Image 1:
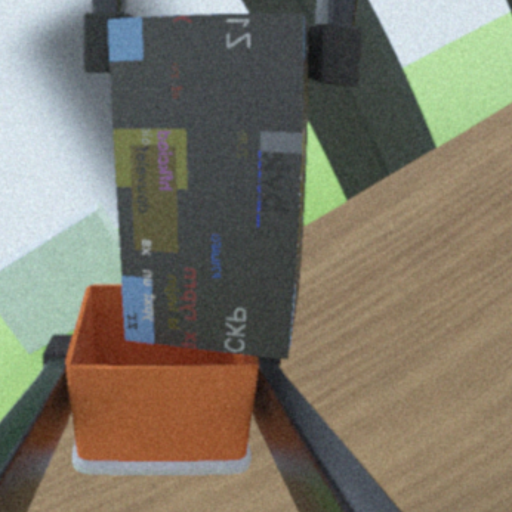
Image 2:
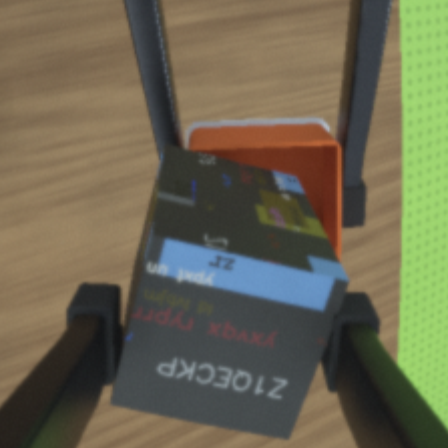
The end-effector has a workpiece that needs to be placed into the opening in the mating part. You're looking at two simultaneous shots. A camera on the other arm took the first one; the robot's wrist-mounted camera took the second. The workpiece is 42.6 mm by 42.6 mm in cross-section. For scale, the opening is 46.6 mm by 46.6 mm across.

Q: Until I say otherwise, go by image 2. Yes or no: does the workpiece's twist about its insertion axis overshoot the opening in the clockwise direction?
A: Yes
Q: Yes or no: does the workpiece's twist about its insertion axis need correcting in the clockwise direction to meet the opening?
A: No
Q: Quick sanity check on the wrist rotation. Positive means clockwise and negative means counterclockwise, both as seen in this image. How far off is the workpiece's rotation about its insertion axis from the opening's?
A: 17°
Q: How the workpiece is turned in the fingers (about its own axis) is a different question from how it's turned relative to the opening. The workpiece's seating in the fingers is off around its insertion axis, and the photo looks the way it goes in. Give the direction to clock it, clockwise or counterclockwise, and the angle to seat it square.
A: counterclockwise, 13°
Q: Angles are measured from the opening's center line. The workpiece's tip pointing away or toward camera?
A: toward
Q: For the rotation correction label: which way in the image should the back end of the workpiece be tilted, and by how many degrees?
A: Left, 2°
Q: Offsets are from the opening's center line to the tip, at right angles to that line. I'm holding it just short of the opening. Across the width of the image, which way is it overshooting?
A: To the left.
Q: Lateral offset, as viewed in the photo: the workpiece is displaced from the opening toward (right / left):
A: Left
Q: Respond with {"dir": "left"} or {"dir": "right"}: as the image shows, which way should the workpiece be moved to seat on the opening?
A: {"dir": "right"}
